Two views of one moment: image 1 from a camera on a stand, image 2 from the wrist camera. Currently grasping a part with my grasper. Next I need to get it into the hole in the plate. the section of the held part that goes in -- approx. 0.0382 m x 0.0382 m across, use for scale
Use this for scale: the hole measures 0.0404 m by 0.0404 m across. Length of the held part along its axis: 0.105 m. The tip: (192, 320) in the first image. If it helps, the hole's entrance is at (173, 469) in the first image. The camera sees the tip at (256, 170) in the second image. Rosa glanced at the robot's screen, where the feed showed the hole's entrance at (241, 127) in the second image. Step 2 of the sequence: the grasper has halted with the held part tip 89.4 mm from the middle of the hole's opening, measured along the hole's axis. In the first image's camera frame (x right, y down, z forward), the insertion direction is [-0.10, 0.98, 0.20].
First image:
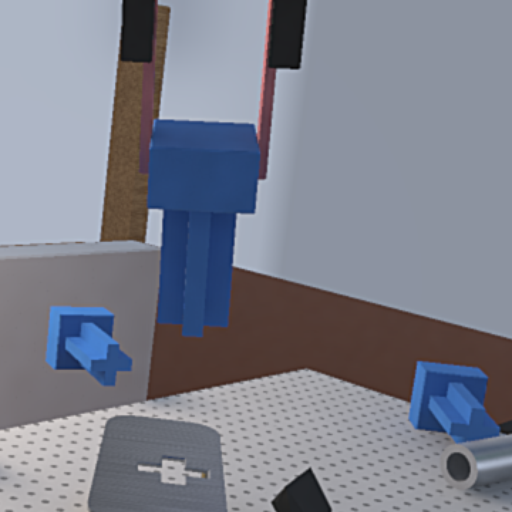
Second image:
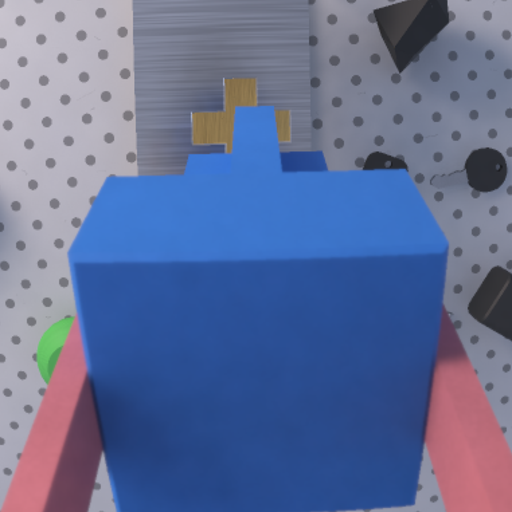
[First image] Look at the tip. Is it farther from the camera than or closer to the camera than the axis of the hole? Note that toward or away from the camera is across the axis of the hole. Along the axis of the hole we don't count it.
Closer

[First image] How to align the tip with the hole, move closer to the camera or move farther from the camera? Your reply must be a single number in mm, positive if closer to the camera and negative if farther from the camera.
-6.5

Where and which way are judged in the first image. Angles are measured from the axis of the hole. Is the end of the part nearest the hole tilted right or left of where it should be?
right

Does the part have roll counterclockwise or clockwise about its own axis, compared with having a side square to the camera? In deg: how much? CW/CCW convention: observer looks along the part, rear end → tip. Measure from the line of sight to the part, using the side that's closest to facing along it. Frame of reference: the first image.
Counterclockwise, 1°

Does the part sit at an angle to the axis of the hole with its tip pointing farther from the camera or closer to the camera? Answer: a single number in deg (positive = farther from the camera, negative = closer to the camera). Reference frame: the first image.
13
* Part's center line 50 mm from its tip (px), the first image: (198, 235)
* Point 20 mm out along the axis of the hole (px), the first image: (177, 436)
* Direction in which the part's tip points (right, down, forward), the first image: [-0.03, 0.91, 0.41]
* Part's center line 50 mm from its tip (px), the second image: (258, 247)
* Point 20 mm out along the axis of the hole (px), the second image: (243, 130)
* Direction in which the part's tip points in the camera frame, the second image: [-0.02, -0.34, 0.94]
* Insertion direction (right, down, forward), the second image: [-0.08, -0.12, 0.99]
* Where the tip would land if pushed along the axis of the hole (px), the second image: (243, 142)
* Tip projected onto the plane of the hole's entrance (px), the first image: (174, 474)

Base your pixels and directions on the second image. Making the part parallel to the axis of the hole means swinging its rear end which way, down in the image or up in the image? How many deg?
Up, 13°

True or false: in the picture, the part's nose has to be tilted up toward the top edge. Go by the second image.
False
